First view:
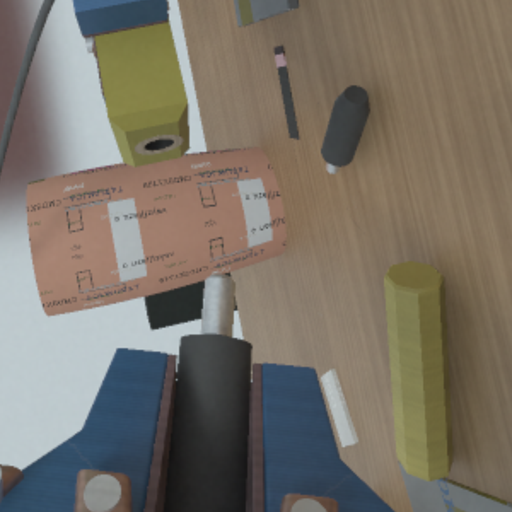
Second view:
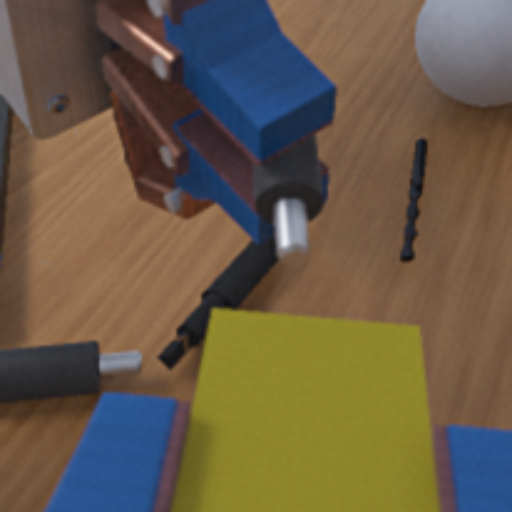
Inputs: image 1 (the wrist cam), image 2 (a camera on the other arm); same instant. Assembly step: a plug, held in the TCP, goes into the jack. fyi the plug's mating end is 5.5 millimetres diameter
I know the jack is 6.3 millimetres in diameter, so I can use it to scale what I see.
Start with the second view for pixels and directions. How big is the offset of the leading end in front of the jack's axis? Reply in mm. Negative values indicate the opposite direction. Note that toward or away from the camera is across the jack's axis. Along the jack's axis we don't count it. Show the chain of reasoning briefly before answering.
The second view: leading end at [294, 258], jack at [311, 355]
The first view: leading end at [220, 277], jack at [158, 144]
Let g be the gap along the axis, d the offset away from the second view's camera, and s the offset to the right in the second view
s ≈ -3.6 mm
In the second view it looks 14.7 mm out along the axis: 0.67 g - 0.74 d - 0.01 s = 14.7
In the first view it looks 25.5 mm out along the axis: 0.94 g + 0.34 s = 25.5
Solving: g = 28.4 mm, d = 5.9 mm
=> -5.9
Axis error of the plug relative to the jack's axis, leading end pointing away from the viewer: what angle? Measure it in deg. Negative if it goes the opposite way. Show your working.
Leading end at [294, 258]
20 mm back along its center line: [286, 165]
If it were straight, that would be at [299, 190]
The difference has a component of 27.6 px toward the viewer
At about 4.67 px/mm, that's 27.6 / 4.67 = 5.9 mm
Its back end leans asin(5.9 / 20) = 17° that way, so its leading end points away from the viewer
=> 17
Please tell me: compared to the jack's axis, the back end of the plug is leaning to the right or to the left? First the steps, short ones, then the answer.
Leading end at [294, 258]
20 mm back along its center line: [286, 165]
If it were straight, that would be at [299, 190]
The difference has a component of 15.0 px to the left
At about 5.42 px/mm, that's 15.0 / 5.42 = 2.8 mm
Its back end leans asin(2.8 / 20) = 8° that way, so its leading end points to the right
=> Left
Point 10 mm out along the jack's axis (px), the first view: [168, 191]
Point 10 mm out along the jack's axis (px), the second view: [314, 305]
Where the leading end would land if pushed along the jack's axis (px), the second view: [282, 388]
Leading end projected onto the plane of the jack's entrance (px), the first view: [187, 132]
